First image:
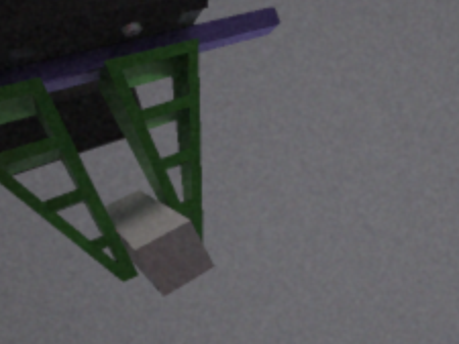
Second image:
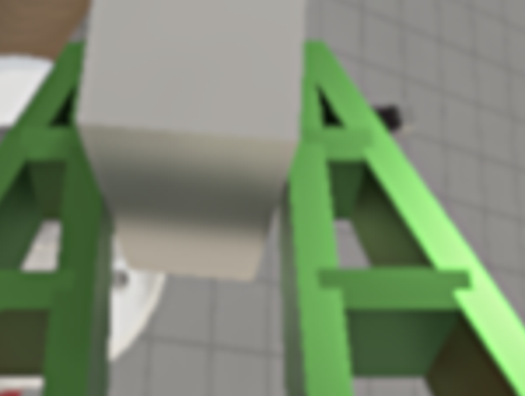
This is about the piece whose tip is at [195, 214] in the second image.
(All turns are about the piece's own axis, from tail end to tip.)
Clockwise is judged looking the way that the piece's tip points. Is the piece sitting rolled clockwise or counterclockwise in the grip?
clockwise

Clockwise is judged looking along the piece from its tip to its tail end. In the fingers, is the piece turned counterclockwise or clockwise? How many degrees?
5° counterclockwise

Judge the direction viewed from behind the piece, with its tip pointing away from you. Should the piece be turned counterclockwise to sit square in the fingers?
yes

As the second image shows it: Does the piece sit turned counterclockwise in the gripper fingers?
no
